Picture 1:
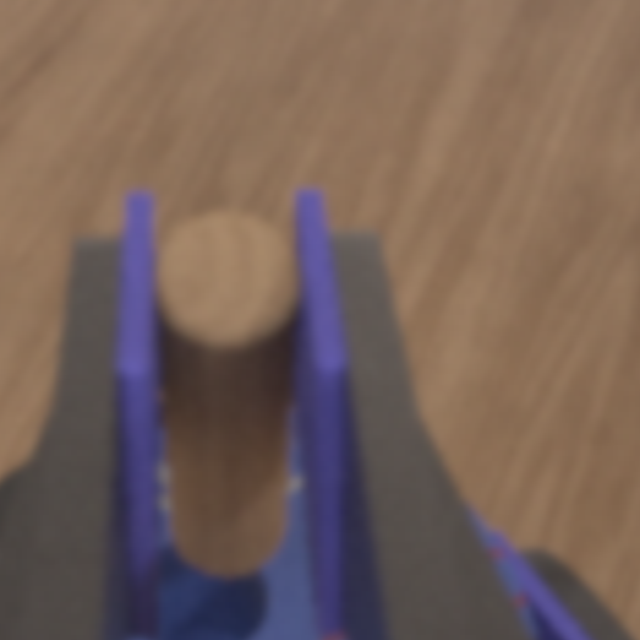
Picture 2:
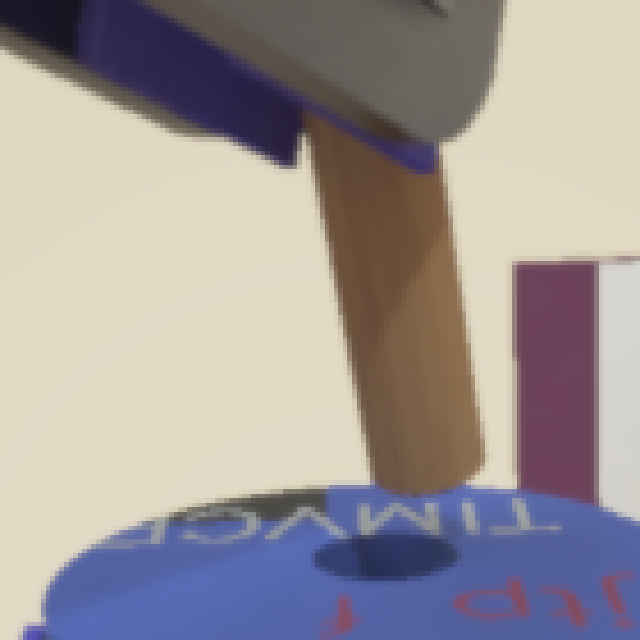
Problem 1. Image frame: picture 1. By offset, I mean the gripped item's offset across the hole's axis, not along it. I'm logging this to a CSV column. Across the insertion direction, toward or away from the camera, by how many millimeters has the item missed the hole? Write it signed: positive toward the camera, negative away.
-2.5
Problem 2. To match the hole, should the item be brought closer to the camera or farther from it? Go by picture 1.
Closer
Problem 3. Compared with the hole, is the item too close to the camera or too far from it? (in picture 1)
Too far
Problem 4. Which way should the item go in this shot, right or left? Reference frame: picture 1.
It should go left.
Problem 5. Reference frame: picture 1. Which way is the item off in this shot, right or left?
It's off to the right.
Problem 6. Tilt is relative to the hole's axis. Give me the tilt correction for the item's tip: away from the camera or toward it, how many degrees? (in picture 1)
Toward the camera, 16°
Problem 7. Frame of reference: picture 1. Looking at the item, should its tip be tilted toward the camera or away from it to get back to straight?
toward
